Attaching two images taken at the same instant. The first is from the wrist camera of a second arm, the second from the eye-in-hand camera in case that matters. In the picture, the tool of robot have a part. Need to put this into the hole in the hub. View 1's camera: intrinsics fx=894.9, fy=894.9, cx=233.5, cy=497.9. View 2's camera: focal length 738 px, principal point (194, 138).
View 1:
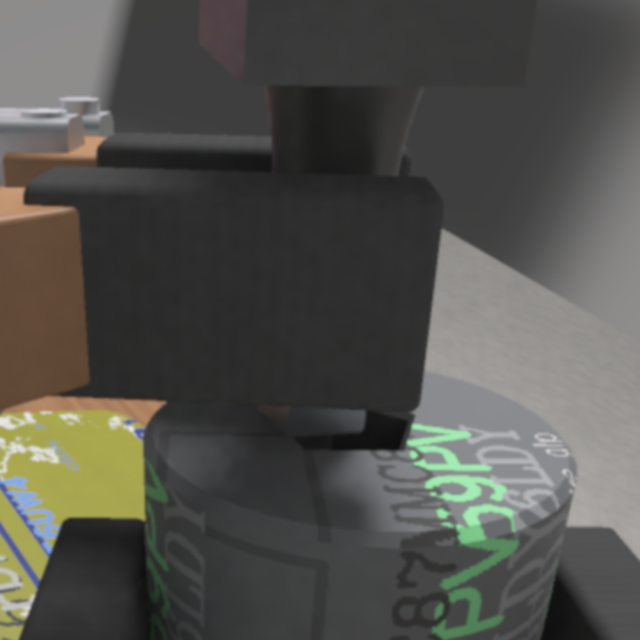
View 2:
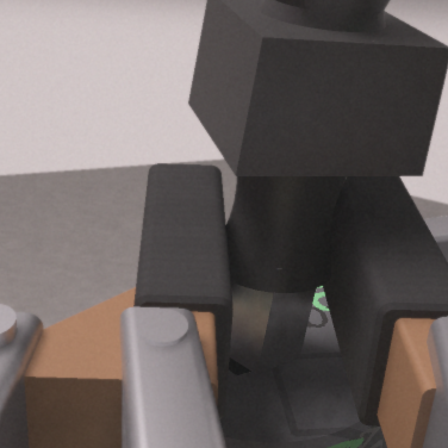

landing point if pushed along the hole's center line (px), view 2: (254, 353)
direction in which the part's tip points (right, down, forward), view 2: [-0.13, 0.91, 0.39]
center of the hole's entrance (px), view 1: (345, 423)
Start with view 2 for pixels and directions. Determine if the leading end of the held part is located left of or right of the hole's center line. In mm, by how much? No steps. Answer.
right, 1.5 mm
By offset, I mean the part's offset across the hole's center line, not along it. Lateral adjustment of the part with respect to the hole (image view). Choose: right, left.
Left
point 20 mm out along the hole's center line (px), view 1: (363, 216)
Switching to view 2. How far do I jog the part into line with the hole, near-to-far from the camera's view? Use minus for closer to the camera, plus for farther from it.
+3.2 mm
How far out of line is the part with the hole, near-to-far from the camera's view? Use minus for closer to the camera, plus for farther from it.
-3.2 mm
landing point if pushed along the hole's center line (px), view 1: (311, 425)
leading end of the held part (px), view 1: (312, 411)
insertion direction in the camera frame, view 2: [-0.04, 0.91, 0.41]
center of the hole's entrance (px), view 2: (245, 337)
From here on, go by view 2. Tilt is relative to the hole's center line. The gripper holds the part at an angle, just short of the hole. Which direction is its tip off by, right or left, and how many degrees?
Left, 5 degrees
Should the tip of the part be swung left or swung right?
It should be swung right.
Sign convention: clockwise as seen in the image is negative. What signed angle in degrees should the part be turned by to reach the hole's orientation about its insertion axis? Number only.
-8
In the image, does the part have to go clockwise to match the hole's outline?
Yes.
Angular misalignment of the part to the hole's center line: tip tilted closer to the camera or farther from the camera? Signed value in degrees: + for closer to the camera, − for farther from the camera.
1
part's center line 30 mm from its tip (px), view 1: (342, 76)
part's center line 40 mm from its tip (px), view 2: (312, 66)
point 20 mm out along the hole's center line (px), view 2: (255, 214)
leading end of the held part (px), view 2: (255, 344)
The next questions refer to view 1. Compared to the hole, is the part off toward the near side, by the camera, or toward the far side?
Toward the near side, 1.2 mm.
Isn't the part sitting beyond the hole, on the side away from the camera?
No
